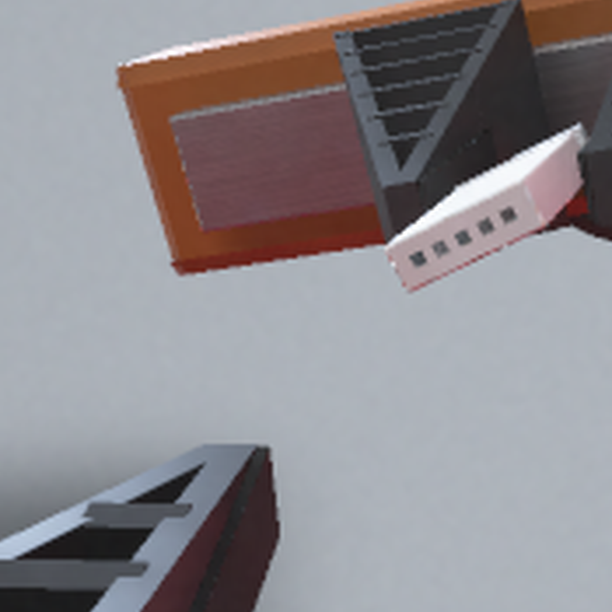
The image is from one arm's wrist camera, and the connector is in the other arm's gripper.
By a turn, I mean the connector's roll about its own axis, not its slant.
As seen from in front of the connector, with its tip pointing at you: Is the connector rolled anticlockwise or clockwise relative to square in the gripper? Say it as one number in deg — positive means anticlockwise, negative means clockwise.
16
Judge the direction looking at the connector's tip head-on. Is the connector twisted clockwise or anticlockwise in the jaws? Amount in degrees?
Anticlockwise, 16 degrees
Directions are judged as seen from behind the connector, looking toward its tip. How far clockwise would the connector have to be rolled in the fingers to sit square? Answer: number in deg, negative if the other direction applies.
-16
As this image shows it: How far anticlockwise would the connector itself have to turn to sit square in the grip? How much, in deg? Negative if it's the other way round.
-16
